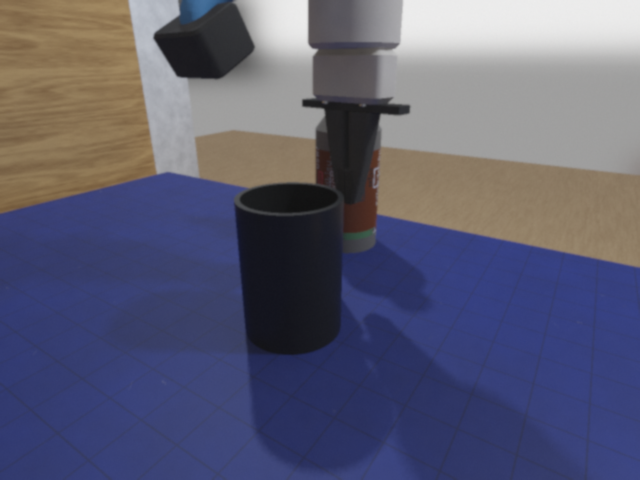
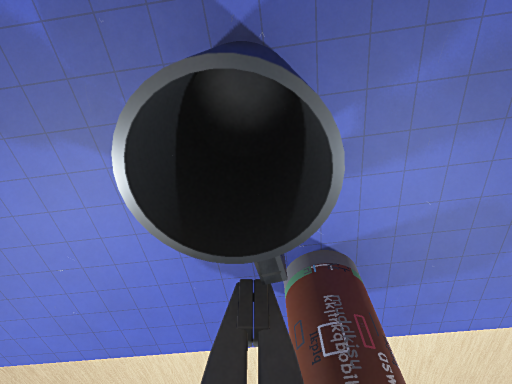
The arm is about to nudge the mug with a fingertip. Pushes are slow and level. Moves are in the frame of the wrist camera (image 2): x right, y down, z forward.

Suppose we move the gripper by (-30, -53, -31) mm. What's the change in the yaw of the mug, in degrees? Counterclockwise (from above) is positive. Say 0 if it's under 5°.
-27

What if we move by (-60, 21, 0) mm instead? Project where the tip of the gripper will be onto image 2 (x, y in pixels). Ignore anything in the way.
(136, 330)

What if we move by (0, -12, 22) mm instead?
(253, 254)

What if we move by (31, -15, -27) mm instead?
(325, 274)

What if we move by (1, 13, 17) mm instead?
(256, 300)
